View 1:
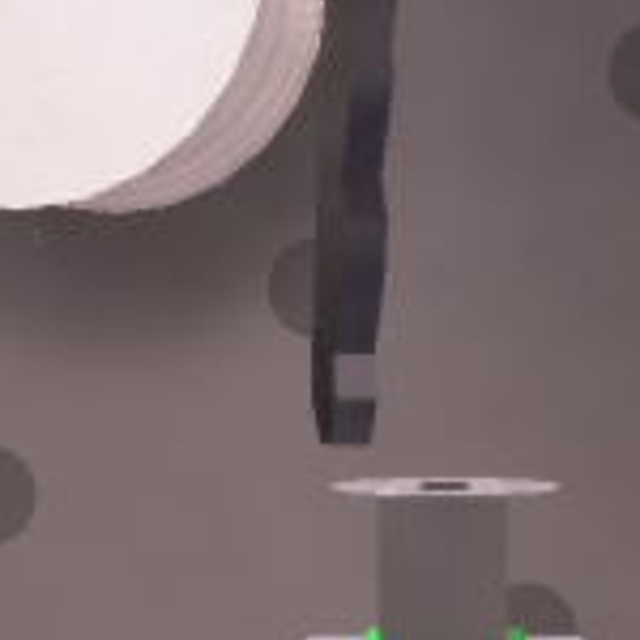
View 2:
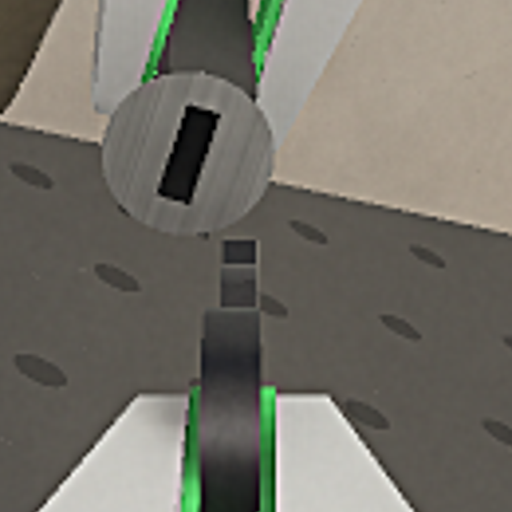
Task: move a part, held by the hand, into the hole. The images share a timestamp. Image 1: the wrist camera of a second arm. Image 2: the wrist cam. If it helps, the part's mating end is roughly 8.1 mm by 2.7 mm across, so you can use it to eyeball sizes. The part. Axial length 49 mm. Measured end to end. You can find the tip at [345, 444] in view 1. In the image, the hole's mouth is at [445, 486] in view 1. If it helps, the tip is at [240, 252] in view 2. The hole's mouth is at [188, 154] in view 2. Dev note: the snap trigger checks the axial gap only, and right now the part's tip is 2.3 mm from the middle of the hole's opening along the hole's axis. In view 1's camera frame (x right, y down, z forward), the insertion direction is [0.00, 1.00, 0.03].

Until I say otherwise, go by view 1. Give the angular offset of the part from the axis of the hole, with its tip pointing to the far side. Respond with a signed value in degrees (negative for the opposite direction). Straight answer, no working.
0

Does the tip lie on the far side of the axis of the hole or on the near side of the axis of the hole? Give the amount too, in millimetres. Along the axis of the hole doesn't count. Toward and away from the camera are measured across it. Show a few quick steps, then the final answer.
View 1: tip at [345, 444], hole at [445, 486]
View 2: tip at [240, 252], hole at [188, 154]
Let g be the gap along the axis, d the offset away from view 1's camera, and s the offset to the right in view 1
s ≈ -6.2 mm
In view 1 it looks 2.7 mm out along the axis: 1.0 g + 0.07 d = 2.7
In view 2 it looks 8.0 mm out along the axis: 0.34 g + 0.91 d - 0.25 s = 8.0
Solving: g = 2.3 mm, d = 6.2 mm
Answer: far side, 6.2 mm

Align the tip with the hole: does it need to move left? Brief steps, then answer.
Tip at [345, 444], hole at [445, 486]
Gap along the axis ≈ 2.3 mm
Pushed straight in, it lands at [345, 479]
Its miss has a component of 99.5 px left
Scale that way ≈ 16.05 px/mm
Offset = 99.5 / 16.05 = 6.2 mm
Answer: no

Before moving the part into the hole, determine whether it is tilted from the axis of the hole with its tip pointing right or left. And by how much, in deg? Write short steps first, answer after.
Tip at [345, 444]
20 mm back along its center line: [356, 129]
If it were straight, that would be at [344, 128]
The difference has a component of 11.0 px right
At about 15.81 px/mm, that's 11.0 / 15.81 = 0.7 mm
Its rear end leans asin(0.7 / 20) = 2° that way, so its tip points left
Answer: left, 2°

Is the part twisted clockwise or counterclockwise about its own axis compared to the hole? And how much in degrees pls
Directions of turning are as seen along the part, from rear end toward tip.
counterclockwise, 19°

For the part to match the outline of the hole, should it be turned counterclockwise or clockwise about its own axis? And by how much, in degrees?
clockwise, 19°

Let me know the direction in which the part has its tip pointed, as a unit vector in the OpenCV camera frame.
[-0.03, 1.00, 0.02]

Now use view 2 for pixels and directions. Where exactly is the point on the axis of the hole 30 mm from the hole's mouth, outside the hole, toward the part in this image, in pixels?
[188, 301]

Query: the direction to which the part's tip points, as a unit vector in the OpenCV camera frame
[-0.01, -0.33, 0.94]

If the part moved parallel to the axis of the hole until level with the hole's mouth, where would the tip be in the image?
[240, 241]
